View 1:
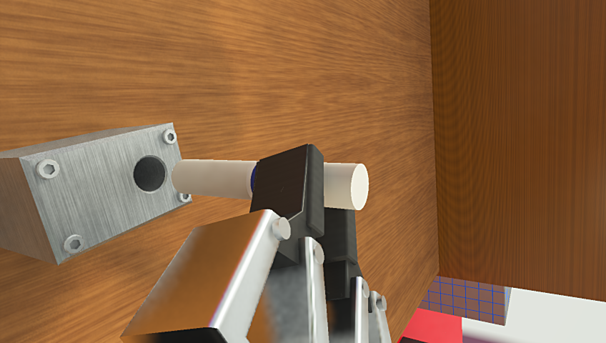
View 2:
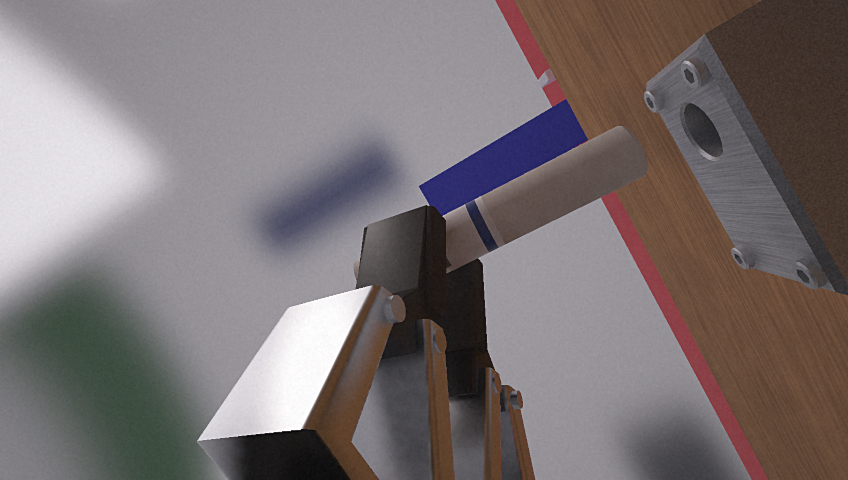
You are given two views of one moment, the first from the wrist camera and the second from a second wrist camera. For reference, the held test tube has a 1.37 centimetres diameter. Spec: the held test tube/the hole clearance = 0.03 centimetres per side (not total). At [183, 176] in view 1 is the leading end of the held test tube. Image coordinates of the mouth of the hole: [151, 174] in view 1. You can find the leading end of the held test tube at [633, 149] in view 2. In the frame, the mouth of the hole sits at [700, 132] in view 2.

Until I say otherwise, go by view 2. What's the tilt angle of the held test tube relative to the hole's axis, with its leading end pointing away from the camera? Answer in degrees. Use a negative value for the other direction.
2

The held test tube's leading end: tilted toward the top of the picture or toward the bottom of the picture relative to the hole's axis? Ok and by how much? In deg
down, 2 degrees

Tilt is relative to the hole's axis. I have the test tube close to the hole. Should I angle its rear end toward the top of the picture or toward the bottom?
Bottom

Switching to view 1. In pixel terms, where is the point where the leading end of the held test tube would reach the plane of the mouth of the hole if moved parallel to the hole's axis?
[160, 175]

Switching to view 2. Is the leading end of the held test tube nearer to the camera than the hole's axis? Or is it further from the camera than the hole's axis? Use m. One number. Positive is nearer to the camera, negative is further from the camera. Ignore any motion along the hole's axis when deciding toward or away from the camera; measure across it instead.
0.0022

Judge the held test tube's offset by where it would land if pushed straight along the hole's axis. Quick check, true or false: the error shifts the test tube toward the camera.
True

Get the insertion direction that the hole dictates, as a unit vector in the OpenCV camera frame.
[0.85, -0.48, -0.21]

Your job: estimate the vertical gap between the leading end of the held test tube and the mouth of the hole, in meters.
0.0151 m

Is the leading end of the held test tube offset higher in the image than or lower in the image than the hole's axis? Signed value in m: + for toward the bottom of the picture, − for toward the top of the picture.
-0.0039

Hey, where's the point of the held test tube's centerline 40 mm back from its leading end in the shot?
[483, 225]

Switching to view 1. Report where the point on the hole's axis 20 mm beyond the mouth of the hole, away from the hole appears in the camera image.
[182, 174]

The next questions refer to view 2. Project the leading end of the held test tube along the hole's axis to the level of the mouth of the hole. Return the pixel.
[695, 116]
